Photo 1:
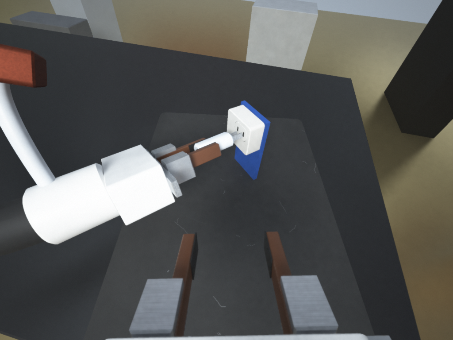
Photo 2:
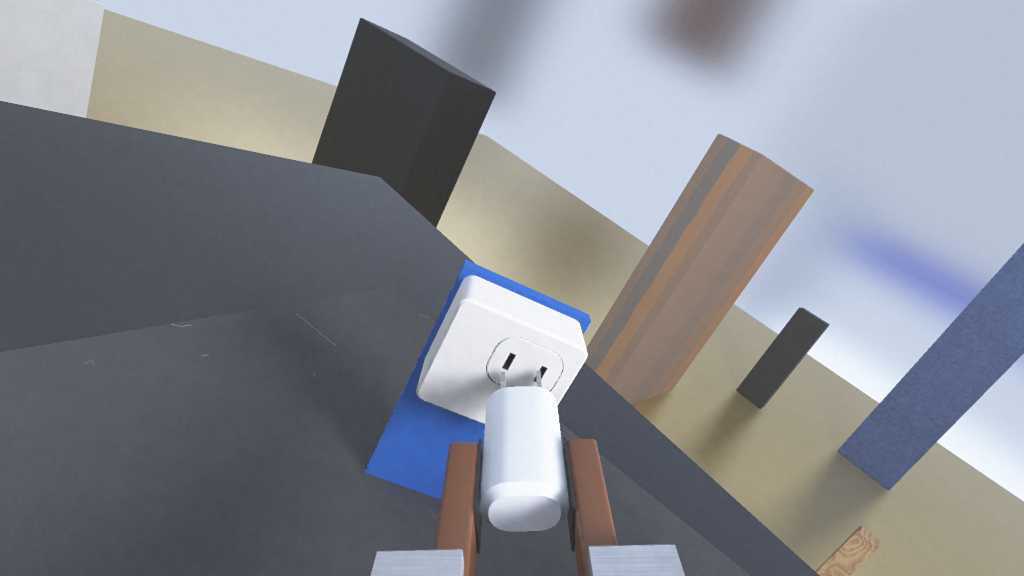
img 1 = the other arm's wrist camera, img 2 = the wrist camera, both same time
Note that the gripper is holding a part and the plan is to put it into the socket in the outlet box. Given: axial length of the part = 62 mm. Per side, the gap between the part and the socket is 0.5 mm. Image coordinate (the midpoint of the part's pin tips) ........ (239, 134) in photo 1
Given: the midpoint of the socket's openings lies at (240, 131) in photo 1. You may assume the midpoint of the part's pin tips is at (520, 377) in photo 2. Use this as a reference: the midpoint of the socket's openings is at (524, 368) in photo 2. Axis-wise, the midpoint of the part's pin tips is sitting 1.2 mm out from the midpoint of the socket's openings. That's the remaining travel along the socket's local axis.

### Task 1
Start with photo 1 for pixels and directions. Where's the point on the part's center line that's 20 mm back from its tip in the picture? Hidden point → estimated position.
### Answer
(226, 139)
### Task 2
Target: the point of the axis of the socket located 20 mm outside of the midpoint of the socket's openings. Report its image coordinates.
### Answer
(227, 136)
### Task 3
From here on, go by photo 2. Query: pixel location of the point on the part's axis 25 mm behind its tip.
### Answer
(522, 422)
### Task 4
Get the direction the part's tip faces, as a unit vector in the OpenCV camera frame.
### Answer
[0.00, -0.42, 0.91]
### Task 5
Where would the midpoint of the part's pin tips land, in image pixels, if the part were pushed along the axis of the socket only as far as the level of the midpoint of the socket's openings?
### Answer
(520, 375)
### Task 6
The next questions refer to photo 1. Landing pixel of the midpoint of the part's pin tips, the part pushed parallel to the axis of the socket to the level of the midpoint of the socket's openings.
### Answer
(240, 133)
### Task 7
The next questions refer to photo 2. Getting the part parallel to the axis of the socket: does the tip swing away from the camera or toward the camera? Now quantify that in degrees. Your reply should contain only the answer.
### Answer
2 deg away
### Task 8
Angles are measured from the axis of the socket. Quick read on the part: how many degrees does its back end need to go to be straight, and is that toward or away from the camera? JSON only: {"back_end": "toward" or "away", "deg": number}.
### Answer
{"back_end": "toward", "deg": 2}
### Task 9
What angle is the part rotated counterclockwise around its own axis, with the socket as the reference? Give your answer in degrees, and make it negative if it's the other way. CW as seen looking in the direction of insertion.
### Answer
28
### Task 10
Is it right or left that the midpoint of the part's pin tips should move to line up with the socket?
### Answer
right
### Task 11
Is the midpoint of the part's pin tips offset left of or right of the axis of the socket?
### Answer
left
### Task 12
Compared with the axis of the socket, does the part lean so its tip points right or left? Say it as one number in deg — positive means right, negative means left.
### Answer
0
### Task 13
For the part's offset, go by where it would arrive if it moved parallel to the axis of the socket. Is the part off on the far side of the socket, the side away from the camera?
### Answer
Yes
